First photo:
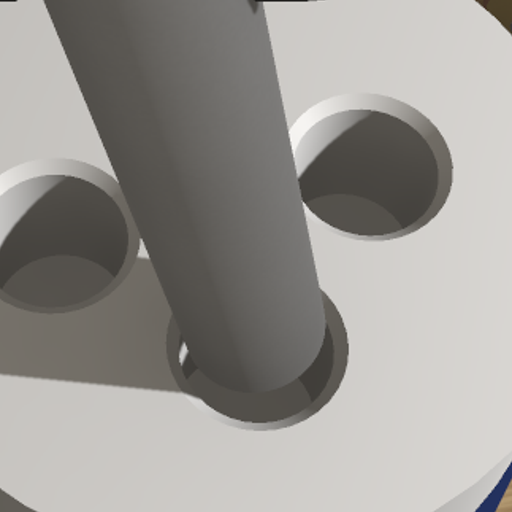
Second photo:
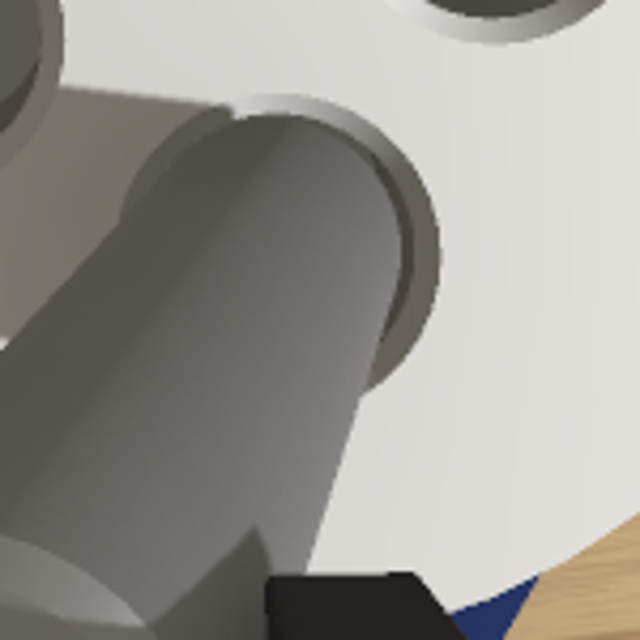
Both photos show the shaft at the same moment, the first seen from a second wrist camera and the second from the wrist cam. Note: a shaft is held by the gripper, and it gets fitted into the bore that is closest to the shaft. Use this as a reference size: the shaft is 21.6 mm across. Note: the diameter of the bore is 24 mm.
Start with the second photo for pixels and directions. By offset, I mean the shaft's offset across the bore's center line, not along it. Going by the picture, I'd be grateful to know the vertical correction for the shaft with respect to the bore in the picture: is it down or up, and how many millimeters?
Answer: Down, 1.5 mm
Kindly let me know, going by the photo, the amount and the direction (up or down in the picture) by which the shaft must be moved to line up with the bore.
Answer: Down, 1.5 mm
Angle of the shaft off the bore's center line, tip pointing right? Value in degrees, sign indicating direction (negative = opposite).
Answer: 10.8
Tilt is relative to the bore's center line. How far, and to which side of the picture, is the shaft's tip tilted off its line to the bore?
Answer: 10.8° to the right
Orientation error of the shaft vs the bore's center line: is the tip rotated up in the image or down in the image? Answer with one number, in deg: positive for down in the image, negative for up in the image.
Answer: -0.8
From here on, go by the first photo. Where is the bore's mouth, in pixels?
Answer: [257, 344]
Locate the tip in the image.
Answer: [255, 330]
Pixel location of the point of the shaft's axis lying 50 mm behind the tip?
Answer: [207, 171]
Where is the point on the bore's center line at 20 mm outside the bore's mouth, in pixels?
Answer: [267, 287]
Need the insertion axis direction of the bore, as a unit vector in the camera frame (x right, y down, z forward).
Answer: [0.00, 0.48, 0.88]
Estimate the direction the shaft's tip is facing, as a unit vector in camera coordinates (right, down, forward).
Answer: [0.19, 0.46, 0.87]
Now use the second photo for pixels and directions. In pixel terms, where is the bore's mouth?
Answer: [277, 256]
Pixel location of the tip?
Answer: [274, 243]
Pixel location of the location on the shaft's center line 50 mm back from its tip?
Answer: [180, 406]
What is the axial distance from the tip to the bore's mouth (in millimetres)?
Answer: 1.9 mm
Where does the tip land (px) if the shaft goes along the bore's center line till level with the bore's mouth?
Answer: [273, 238]
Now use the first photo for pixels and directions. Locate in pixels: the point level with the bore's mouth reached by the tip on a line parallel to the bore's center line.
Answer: [254, 335]
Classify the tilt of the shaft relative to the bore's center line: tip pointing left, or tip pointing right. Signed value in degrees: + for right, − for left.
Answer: 10.5
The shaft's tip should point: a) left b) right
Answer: a
